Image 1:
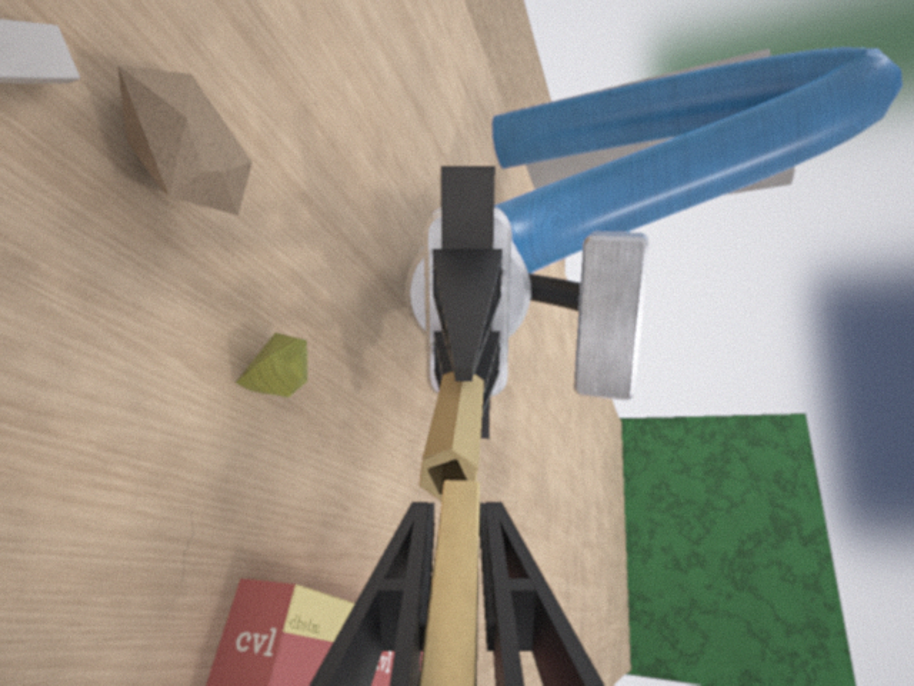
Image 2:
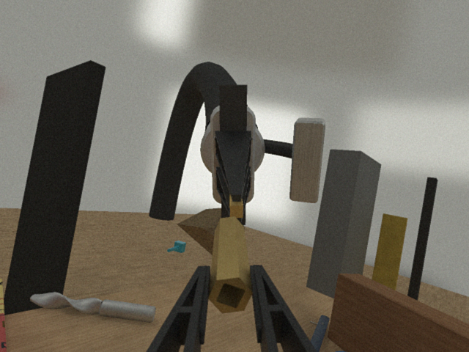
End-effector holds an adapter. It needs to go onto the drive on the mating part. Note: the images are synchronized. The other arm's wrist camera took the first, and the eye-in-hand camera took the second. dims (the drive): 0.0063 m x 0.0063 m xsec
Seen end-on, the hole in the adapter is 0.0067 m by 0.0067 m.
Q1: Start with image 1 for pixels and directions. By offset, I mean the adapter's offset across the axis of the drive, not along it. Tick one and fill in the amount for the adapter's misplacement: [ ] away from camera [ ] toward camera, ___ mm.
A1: Away from camera, 3.8 mm
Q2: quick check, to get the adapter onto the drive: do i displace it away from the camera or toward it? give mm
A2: toward the camera, 3.8 mm
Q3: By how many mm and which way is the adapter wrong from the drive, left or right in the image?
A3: 2.9 mm left
